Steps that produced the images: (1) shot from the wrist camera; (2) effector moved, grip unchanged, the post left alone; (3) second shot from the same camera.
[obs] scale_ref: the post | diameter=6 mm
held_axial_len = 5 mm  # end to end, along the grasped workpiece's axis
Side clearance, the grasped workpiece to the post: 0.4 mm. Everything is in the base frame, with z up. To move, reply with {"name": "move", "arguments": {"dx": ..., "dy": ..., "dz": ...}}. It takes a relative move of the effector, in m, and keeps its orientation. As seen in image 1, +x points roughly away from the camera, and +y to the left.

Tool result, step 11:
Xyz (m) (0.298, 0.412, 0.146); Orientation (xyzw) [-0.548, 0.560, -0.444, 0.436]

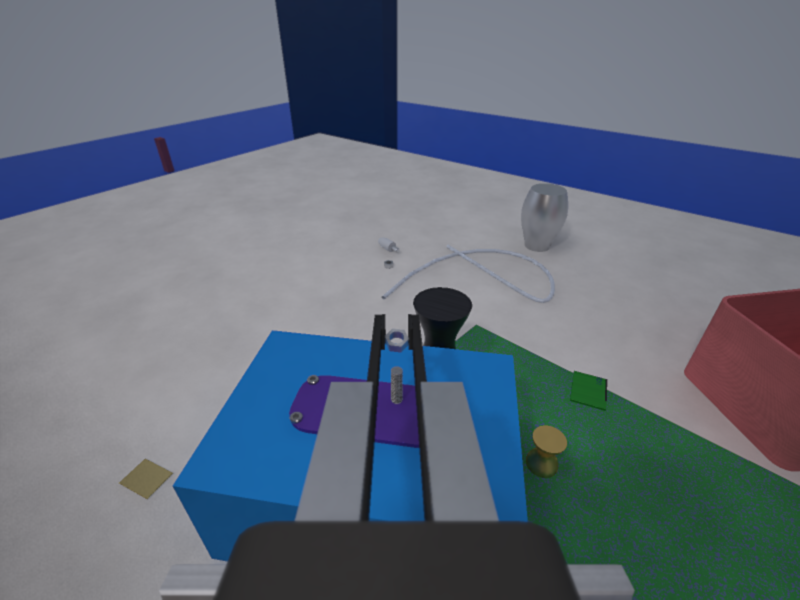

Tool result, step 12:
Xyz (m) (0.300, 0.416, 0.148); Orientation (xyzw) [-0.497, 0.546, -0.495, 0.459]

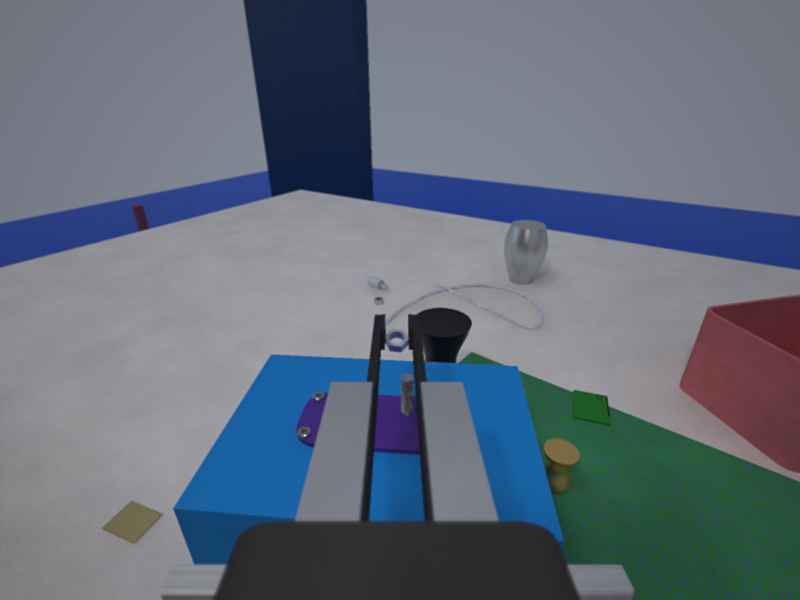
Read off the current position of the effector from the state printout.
(0.300, 0.416, 0.148)
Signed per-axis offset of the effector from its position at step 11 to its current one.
(0.002, 0.004, 0.002)
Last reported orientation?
[-0.497, 0.546, -0.495, 0.459]
